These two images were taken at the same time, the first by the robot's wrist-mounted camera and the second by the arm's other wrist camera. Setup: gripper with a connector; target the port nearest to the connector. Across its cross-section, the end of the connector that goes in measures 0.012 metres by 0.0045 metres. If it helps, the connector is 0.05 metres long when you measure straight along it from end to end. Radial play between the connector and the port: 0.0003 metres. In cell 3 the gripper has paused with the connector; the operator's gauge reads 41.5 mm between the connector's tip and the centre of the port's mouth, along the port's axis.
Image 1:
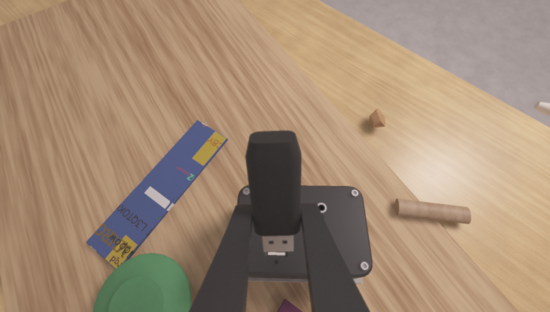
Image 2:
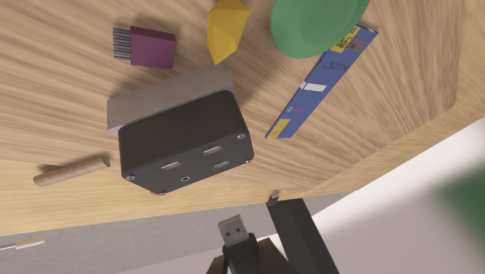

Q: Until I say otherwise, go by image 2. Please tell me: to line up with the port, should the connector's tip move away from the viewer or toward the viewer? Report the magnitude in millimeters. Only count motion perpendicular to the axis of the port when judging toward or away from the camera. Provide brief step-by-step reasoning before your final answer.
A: Tip at [228, 219], port at [211, 151]
Gap along the axis ≈ 41.5 mm
Pushed straight in, it lands at [207, 149]
Its miss has a component of 3.0 px toward the viewer
Scale that way ≈ 0.77 px/mm
Offset = 3.0 / 0.77 = 3.9 mm
Answer: away, 3.9 mm
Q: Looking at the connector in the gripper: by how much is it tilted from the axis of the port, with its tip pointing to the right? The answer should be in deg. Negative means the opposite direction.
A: -6
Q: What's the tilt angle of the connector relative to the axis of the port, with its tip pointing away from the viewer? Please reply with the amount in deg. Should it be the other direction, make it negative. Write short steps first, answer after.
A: If it were straight, the connector would be seen about 80° from end-on
It's seen about 110° from end-on
Its back end leans 110 - 80 = 30° away from the viewer, so its tip points toward the viewer
Answer: -30
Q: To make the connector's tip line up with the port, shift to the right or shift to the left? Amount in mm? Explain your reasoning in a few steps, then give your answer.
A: Tip at [228, 219], port at [211, 151]
Gap along the axis ≈ 41.5 mm
Pushed straight in, it lands at [207, 149]
Its miss has a component of 3.5 px to the left
Scale that way ≈ 1.71 px/mm
Offset = 3.5 / 1.71 = 2.0 mm
Answer: right, 2.0 mm
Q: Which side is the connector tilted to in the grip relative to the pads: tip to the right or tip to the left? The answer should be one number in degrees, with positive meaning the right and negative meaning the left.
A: -1
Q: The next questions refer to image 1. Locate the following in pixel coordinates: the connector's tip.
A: [278, 247]
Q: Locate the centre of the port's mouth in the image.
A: [276, 251]
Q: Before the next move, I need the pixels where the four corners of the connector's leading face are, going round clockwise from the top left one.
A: [264, 243], [292, 242], [293, 251], [263, 252]
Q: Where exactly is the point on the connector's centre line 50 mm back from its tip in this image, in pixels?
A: [272, 137]
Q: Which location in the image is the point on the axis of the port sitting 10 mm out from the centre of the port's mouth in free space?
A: [276, 248]
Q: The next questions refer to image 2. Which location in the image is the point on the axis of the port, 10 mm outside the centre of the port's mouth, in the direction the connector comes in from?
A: [216, 165]
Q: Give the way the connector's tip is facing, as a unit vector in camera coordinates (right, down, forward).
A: [-0.38, -0.92, -0.05]
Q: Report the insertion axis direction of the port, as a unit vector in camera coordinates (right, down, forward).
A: [-0.33, -0.82, 0.46]
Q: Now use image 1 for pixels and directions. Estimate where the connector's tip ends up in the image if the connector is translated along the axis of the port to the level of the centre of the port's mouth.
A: [279, 259]
